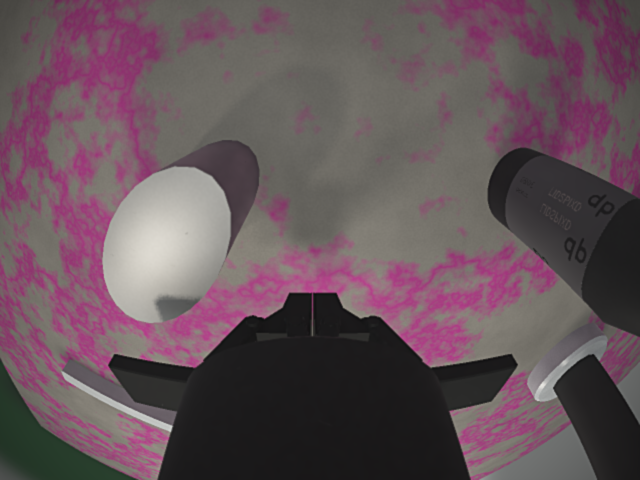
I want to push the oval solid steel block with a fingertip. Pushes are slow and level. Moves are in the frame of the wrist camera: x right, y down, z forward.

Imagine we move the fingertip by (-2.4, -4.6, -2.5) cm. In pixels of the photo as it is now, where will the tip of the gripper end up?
(240, 178)

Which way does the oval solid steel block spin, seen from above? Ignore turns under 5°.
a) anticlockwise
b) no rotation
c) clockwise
a
